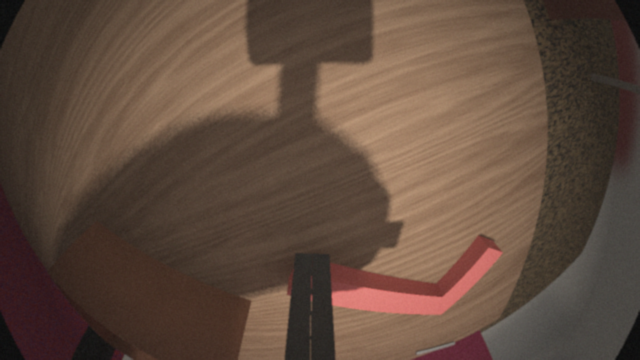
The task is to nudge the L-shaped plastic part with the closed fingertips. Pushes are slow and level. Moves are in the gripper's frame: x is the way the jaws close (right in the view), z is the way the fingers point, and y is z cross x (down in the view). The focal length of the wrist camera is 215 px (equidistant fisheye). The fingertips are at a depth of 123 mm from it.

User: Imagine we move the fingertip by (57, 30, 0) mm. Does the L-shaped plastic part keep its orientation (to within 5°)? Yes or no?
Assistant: Yes

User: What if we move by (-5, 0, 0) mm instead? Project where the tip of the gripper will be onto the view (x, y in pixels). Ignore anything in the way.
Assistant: (303, 258)

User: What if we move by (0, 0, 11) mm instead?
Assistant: (312, 247)

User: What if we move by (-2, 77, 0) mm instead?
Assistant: (308, 318)
